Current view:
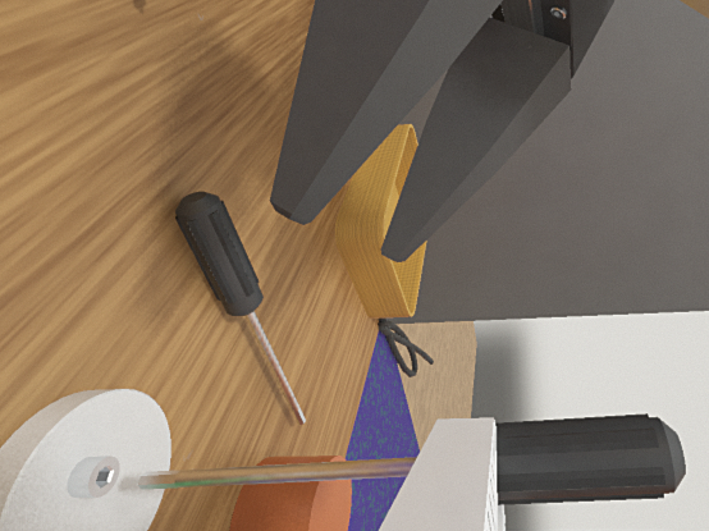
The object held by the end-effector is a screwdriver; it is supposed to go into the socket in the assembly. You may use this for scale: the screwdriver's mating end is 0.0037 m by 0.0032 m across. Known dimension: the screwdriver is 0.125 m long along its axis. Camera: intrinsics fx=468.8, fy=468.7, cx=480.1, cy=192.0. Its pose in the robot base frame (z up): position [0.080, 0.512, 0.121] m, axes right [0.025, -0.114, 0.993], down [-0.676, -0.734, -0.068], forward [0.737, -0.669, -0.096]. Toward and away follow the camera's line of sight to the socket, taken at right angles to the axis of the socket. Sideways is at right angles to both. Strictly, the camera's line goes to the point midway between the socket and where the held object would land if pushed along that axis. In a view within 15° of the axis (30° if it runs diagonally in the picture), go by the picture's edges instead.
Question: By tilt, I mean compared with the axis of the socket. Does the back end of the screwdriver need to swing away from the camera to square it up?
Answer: Yes
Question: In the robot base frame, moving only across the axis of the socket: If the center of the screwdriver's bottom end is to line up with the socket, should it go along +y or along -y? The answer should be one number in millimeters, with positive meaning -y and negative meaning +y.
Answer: -2.2
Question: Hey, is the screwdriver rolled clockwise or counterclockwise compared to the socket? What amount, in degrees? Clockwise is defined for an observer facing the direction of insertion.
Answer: 2° clockwise
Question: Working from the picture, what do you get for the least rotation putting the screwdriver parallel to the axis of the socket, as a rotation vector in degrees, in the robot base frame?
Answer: [3, -1, 0]
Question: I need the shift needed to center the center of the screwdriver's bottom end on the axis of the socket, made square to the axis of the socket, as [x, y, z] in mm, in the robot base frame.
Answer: [0.3, 2.2, 0.0]
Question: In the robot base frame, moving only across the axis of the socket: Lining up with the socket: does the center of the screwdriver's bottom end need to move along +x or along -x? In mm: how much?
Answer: 0.3 mm +x
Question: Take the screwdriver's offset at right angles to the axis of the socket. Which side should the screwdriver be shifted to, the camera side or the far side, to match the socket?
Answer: The camera side, 2.0 mm.
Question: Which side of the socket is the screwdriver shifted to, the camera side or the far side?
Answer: The far side, 2.0 mm.
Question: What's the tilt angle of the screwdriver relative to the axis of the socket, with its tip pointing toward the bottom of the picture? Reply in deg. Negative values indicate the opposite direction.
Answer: 2
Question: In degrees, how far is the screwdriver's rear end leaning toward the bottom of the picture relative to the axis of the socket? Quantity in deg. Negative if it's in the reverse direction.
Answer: -2
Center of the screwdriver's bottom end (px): (143, 480)
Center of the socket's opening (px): (104, 476)
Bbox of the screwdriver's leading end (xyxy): [137, 472, 149, 489]
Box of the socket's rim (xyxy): [97, 467, 111, 485]
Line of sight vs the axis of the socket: 49°
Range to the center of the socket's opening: 16.1 cm
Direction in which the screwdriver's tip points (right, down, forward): [-0.98, 0.12, 0.12]
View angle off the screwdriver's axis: 49°
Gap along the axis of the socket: 8.9 mm
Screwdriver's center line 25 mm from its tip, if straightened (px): (240, 479)
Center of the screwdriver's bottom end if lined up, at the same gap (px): (138, 476)
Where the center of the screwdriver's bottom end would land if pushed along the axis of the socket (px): (109, 481)
